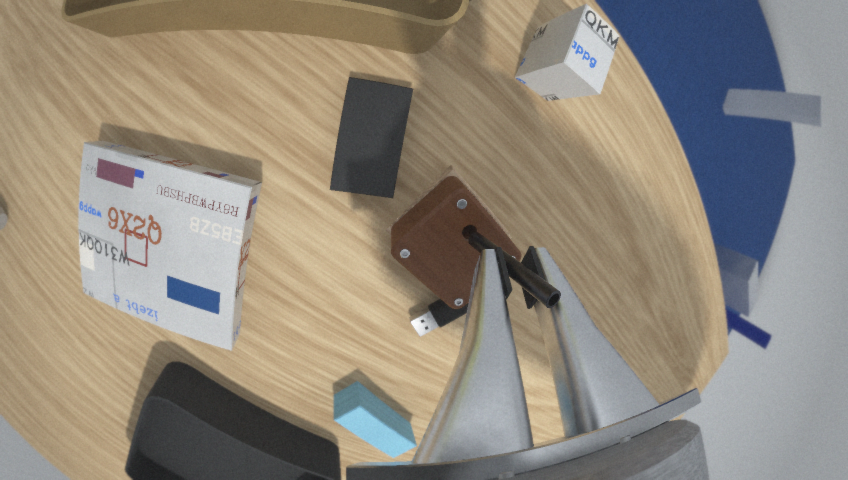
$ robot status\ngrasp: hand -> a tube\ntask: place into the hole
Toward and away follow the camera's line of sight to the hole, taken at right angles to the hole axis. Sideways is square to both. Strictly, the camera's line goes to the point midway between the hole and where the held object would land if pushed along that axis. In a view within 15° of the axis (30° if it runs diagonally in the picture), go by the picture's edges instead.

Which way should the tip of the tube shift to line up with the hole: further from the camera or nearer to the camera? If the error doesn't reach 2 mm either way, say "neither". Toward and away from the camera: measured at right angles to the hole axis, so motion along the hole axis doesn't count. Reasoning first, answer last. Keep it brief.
Leading end at (474, 239), hole at (470, 232)
Gap along the axis ≈ 7.5 mm
Pushed straight in, it lands at (470, 231)
Its miss has a component of 0.8 px nearer to the camera
Scale that way ≈ 2.15 px/mm
Offset = 0.8 / 2.15 = 0.4 mm
So: neither

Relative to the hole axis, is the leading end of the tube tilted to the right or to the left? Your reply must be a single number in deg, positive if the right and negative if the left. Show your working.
Leading end at (474, 239)
30 mm back along its center line: (522, 275)
If it were straight, that would be at (497, 279)
The difference has a component of 24.2 px to the right
At about 3.16 px/mm, that's 24.2 / 3.16 = 7.7 mm
Its rear end leans asin(7.7 / 30) = 15° that way, so its leading end points to the left
So: -15

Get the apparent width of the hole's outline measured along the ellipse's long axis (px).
16 px

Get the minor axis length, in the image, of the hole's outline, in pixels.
14 px

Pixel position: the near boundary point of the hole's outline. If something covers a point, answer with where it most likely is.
(466, 226)

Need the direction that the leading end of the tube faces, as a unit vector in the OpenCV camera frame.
[-0.38, -0.39, 0.84]
